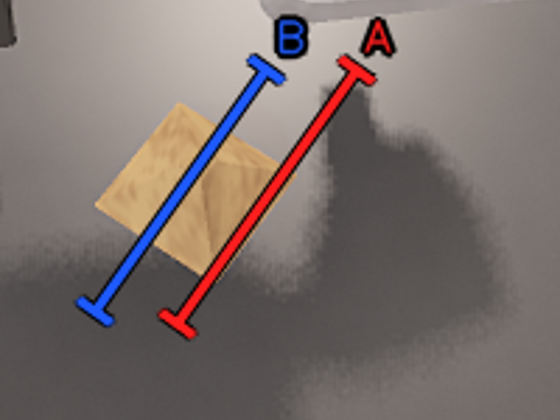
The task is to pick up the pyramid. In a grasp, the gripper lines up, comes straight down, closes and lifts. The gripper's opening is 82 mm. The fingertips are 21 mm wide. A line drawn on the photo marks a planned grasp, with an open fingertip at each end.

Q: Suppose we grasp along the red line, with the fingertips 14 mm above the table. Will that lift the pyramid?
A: No.
